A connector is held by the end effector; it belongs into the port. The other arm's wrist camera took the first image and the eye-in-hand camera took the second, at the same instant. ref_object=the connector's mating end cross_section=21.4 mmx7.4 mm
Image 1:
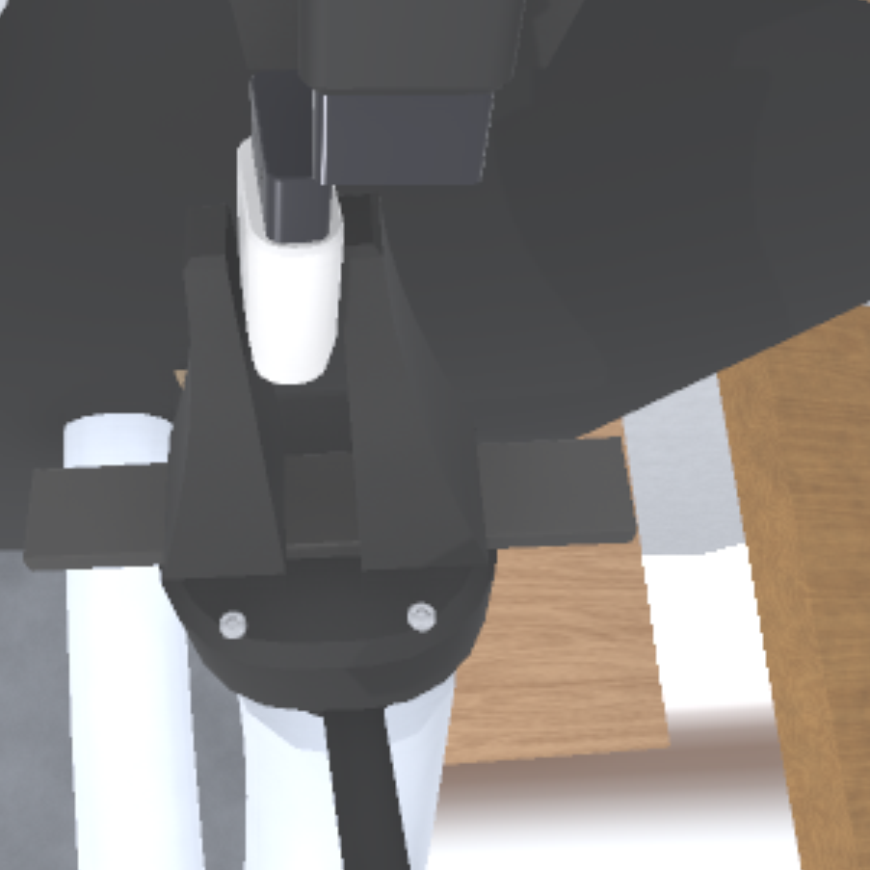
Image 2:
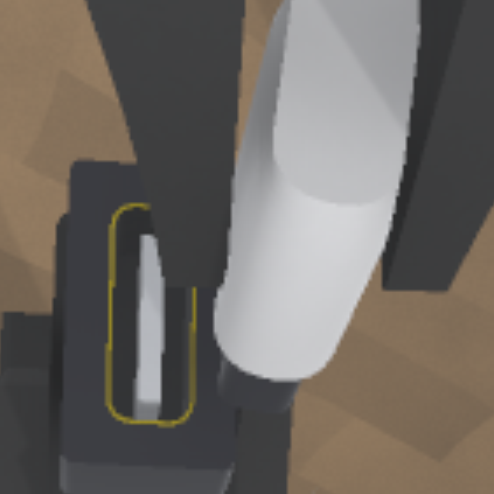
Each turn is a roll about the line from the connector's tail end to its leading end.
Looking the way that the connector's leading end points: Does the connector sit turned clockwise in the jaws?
yes
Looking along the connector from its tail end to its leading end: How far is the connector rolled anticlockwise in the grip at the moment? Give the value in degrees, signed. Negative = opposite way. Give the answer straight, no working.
-7
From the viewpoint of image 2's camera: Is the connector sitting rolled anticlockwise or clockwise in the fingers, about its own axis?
clockwise
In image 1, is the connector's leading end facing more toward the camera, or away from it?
toward
